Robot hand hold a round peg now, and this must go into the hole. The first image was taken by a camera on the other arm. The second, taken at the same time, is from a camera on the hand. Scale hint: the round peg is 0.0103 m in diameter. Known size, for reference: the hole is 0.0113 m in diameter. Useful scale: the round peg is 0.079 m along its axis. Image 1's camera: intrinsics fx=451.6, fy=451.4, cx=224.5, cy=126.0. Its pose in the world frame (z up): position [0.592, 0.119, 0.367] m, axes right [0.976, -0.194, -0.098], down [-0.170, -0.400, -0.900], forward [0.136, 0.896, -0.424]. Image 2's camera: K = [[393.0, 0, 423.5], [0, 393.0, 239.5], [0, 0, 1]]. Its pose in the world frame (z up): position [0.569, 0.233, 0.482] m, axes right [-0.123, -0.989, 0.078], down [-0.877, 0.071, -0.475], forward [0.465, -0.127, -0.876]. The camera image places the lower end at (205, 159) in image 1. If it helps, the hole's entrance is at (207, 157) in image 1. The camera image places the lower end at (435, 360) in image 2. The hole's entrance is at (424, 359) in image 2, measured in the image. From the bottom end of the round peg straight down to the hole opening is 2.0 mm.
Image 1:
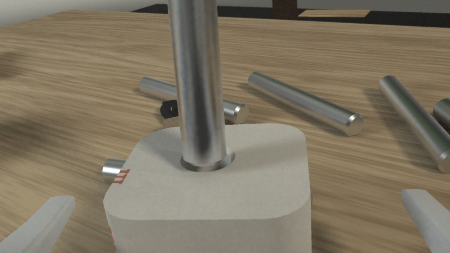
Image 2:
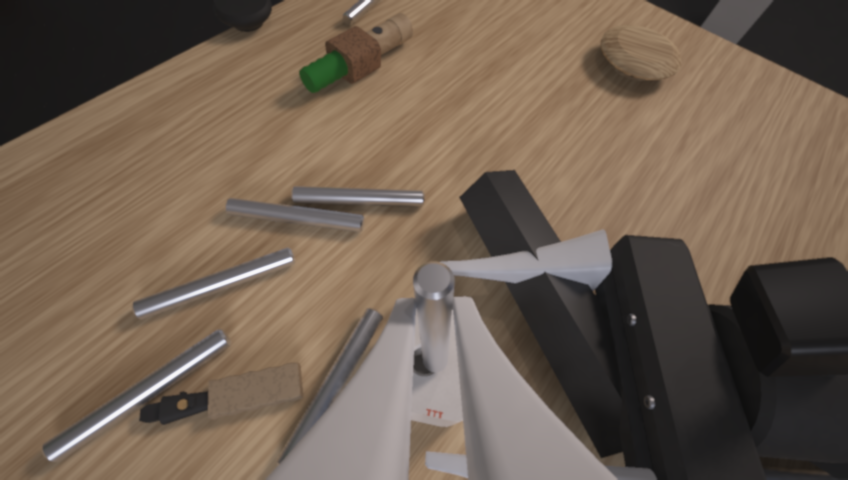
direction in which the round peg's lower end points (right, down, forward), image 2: [0.03, 0.51, 0.86]
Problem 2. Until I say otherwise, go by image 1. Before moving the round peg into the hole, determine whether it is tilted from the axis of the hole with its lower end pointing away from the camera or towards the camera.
towards
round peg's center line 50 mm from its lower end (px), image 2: (434, 318)
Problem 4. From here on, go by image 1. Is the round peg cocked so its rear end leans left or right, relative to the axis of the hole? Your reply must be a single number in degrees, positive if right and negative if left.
3
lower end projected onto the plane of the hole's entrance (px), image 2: (434, 361)
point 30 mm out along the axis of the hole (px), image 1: (191, 37)
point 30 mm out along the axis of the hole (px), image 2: (431, 341)
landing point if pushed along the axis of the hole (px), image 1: (206, 167)
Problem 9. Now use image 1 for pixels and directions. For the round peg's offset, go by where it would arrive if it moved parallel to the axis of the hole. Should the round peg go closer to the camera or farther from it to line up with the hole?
Farther
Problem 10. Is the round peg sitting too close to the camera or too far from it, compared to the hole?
Too close
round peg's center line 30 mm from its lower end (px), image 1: (194, 29)
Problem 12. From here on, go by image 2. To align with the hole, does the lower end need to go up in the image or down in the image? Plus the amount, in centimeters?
up, 0.1 cm
